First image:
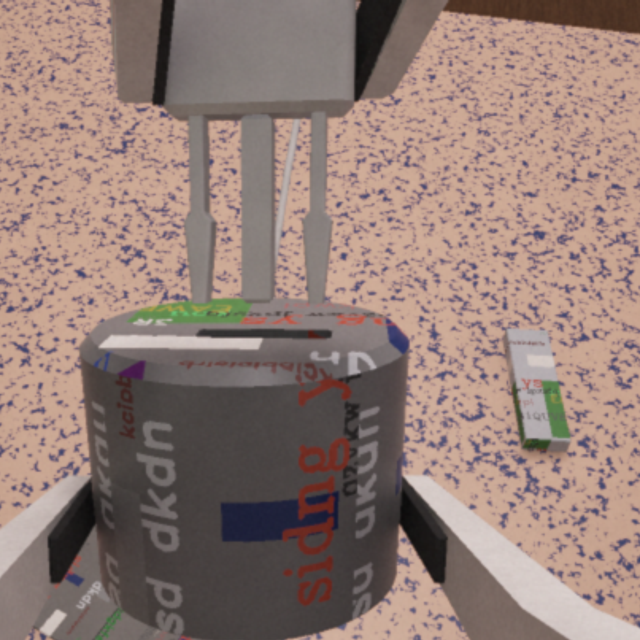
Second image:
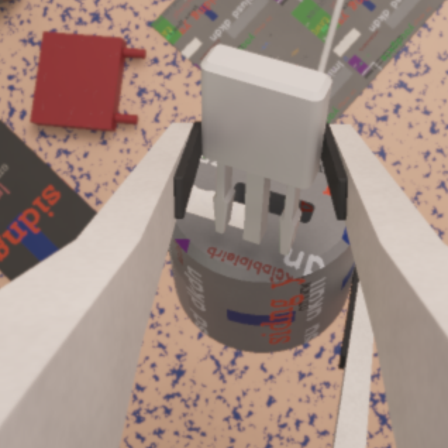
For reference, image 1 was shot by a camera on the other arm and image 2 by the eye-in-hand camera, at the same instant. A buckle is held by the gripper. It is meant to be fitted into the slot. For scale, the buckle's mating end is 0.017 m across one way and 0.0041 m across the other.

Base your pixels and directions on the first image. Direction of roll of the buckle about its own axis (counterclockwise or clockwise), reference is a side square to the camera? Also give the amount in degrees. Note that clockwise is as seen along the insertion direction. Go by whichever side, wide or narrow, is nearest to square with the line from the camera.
Clockwise, 7.7°
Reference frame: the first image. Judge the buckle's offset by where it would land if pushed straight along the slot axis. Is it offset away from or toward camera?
Toward
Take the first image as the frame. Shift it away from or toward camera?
Away
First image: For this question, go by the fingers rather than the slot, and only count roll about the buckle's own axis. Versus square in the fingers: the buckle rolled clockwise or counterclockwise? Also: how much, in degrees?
Clockwise, 20.6°
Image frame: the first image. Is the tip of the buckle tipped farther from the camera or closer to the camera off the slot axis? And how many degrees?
Closer, 7.7°
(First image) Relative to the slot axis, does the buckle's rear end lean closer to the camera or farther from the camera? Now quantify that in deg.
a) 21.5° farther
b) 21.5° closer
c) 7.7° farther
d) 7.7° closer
c
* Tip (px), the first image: [258, 302]
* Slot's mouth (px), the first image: [263, 333]
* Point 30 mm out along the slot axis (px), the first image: [261, 89]
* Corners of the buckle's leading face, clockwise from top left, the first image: [191, 303], [198, 301], [324, 301], [322, 303]
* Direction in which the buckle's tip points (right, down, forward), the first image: [0.01, 0.97, 0.26]
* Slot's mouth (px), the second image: [272, 202]
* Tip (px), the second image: [254, 235]
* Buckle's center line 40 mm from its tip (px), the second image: [265, 79]
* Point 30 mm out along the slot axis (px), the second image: [275, 111]
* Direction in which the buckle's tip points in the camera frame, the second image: [-0.05, 0.74, 0.68]
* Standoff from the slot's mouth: 6.8 mm
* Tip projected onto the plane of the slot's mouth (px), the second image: [254, 253]
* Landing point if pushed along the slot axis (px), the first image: [259, 358]
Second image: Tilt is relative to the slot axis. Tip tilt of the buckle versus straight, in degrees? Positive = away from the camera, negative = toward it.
-7.4°
